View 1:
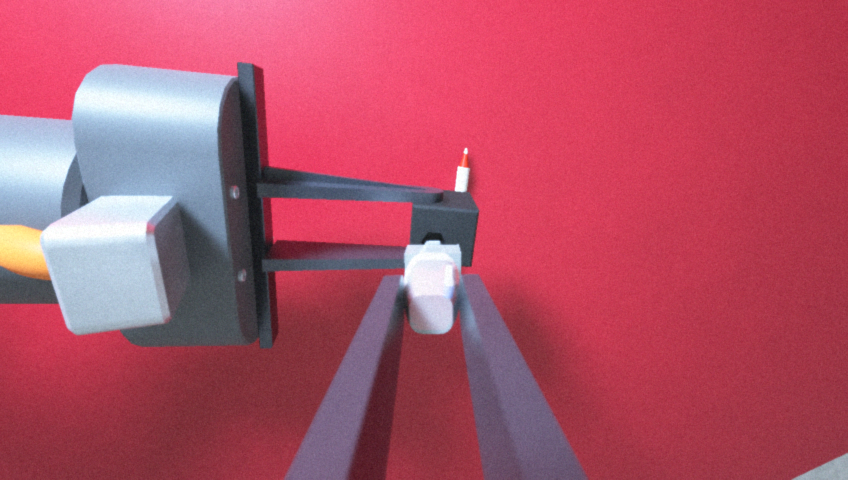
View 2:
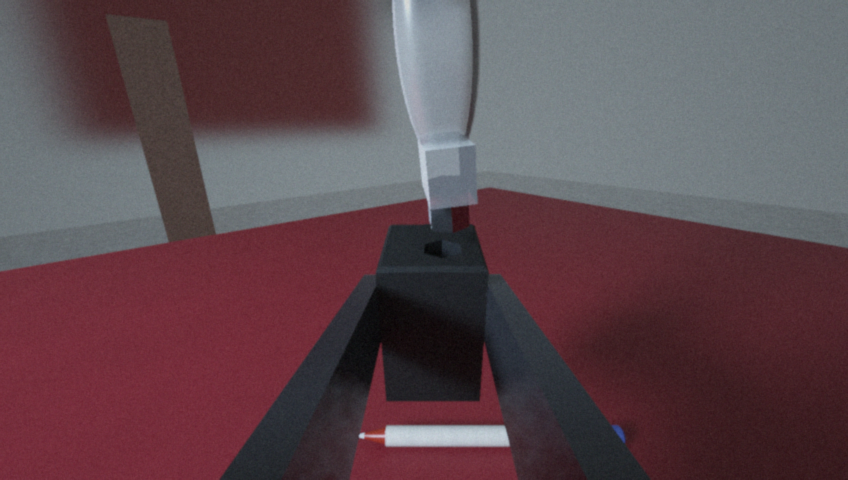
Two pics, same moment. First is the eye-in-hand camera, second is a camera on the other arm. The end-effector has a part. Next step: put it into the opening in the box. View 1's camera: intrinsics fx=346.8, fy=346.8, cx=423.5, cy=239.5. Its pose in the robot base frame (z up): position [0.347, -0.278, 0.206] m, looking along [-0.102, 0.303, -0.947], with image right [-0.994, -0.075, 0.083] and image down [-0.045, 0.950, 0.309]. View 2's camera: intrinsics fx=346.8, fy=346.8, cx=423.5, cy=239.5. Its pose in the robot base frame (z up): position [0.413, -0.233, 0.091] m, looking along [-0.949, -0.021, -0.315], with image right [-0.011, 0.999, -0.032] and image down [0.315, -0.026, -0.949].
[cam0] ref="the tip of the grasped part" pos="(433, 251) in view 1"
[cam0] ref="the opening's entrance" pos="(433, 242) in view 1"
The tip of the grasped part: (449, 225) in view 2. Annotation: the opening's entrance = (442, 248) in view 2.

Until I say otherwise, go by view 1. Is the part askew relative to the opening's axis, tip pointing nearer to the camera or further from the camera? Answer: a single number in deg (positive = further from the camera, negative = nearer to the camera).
4.8

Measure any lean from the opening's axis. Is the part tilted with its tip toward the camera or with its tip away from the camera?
It's tilted 4.8° with its tip away from the camera.

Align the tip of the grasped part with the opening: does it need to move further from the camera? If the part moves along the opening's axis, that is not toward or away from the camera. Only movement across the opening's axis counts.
No

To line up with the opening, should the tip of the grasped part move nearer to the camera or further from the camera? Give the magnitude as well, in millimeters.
1.7 mm nearer

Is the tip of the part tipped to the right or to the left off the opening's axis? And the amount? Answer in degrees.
0.8 deg right

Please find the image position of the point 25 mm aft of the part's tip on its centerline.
(432, 270)

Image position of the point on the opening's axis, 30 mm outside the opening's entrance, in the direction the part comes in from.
(433, 269)

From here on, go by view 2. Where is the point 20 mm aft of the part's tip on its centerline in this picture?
(443, 146)

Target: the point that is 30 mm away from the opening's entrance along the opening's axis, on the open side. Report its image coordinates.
(443, 130)

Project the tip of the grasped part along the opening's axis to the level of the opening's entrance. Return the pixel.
(449, 248)

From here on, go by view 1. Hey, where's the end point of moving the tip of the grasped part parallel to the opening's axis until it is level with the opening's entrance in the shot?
(433, 246)
